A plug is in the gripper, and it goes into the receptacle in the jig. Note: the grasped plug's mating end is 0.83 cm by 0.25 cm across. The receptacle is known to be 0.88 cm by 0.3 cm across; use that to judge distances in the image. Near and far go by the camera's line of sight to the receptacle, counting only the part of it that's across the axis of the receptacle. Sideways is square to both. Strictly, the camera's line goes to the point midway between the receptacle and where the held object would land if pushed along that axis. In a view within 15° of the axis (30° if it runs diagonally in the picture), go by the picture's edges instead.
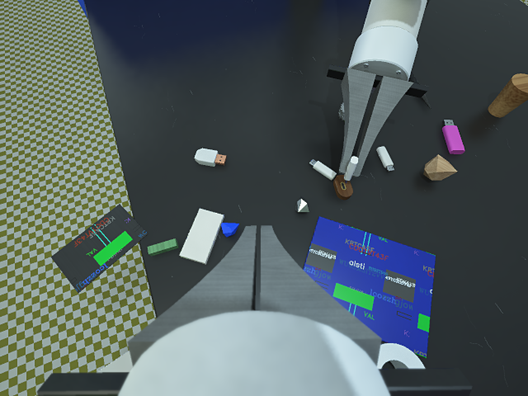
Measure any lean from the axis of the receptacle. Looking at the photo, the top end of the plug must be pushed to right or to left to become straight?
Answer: right
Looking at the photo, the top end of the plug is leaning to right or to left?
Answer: left
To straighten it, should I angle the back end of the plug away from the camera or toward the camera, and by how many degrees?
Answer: Toward the camera, 6 degrees
